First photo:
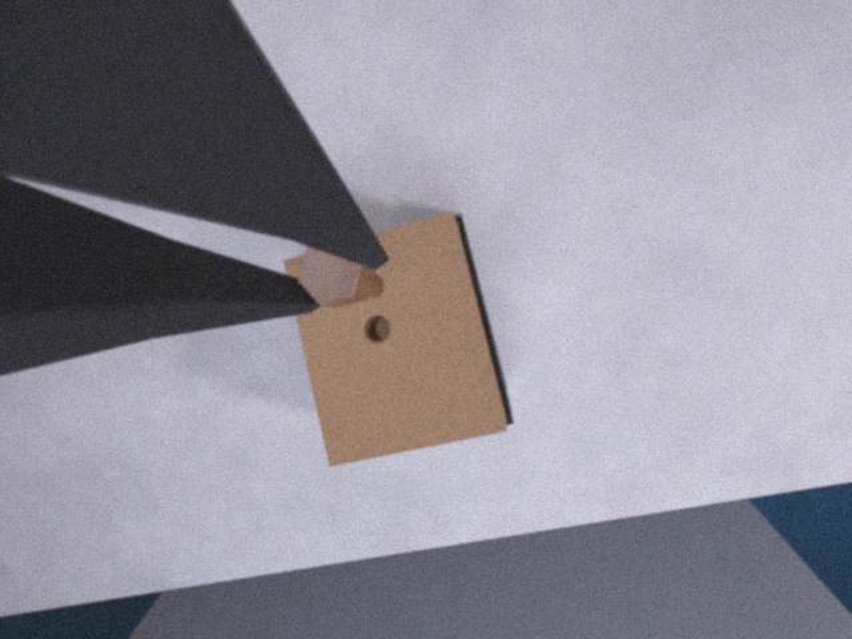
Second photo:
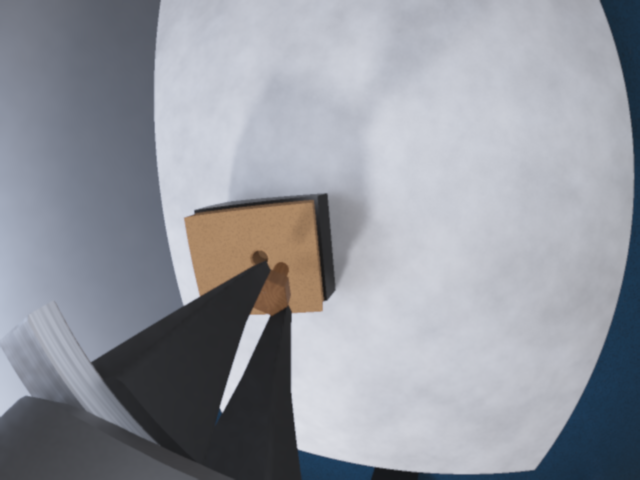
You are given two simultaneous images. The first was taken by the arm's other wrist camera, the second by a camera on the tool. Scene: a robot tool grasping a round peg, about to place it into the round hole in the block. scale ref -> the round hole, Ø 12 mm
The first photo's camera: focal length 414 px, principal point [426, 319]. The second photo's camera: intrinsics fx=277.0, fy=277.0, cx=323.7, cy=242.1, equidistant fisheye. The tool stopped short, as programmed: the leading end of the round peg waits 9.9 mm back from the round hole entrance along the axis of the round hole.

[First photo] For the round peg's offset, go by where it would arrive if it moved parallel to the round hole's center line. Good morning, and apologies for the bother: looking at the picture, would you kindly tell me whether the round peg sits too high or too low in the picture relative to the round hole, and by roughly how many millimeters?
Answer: Too high, by 17.6 mm
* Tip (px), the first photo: [372, 286]
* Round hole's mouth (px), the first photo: [375, 328]
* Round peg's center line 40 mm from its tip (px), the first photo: [335, 273]
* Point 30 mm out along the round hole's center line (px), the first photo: [351, 328]
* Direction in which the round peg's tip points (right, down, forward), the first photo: [0.17, 0.02, 0.99]
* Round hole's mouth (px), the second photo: [259, 258]
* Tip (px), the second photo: [281, 269]
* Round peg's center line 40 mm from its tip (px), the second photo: [270, 293]
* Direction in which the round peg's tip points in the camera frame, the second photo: [0.01, -0.24, 0.97]
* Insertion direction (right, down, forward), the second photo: [0.01, -0.24, 0.97]
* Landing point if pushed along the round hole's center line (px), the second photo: [283, 264]
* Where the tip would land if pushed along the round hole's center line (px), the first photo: [379, 288]
